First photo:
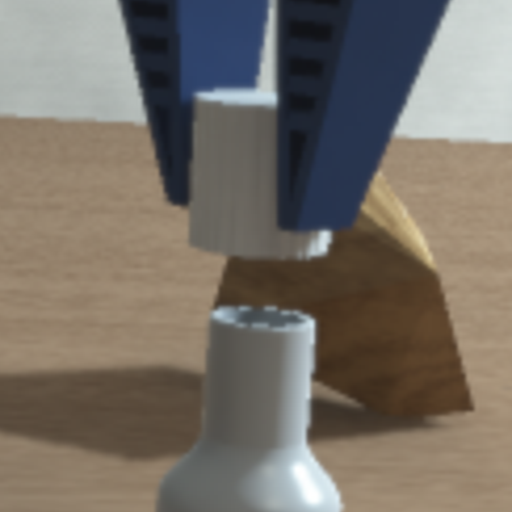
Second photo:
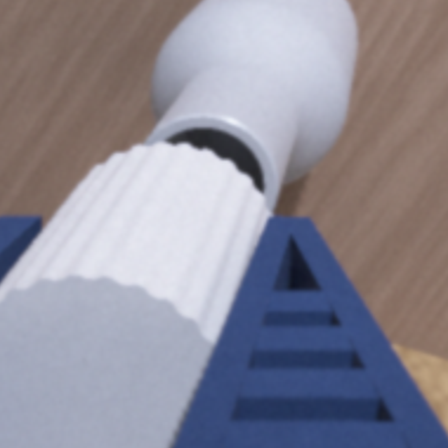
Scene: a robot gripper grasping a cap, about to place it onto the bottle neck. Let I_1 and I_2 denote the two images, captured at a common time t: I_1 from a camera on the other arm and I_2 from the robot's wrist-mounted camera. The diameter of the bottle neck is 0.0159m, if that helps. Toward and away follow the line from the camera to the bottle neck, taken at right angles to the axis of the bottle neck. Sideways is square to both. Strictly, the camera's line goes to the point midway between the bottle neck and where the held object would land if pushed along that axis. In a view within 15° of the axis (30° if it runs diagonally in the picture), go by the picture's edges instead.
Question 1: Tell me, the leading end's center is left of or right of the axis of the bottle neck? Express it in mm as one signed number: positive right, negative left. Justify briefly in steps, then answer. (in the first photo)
Leading end at (257, 246), bottle neck at (262, 317)
Gap along the axis ≈ 10.7 mm
Pushed straight on, it lands at (252, 316)
Its miss has a component of 9.8 px left
Scale that way ≈ 6.69 px/mm
Offset = 9.8 / 6.69 = 1.5 mm
Answer: -1.5

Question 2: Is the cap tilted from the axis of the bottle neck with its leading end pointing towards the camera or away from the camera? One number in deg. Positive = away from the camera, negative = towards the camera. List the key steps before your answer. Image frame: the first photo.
If it were straight, the cap would be seen about 81° from end-on
It's seen about 80° from end-on
Its rear end leans 81 - 80 = 1° towards the camera, so its leading end points away from the camera
Answer: 1
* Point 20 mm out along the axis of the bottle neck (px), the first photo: (272, 185)
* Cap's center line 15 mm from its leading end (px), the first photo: (263, 146)
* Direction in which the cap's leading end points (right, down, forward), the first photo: [-0.05, 0.99, 0.16]
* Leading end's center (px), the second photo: (170, 243)
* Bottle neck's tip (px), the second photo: (205, 183)
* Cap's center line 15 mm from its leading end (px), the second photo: (121, 342)
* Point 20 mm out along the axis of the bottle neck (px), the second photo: (153, 286)
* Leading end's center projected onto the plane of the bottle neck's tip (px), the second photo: (196, 193)

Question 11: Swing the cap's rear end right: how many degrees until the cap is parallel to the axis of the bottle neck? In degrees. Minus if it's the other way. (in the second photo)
0
